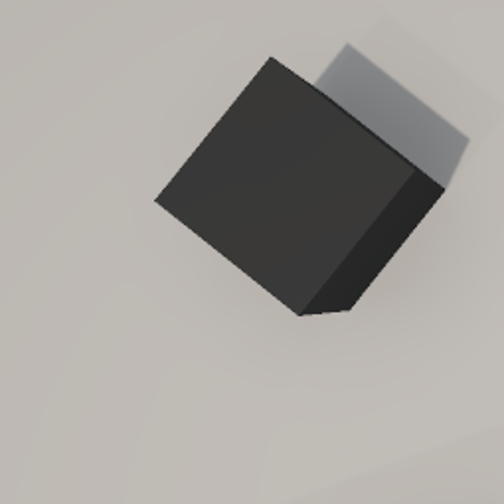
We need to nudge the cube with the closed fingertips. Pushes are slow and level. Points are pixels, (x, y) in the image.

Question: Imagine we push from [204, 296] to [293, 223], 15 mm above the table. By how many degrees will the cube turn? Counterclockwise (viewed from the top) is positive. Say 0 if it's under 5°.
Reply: 0
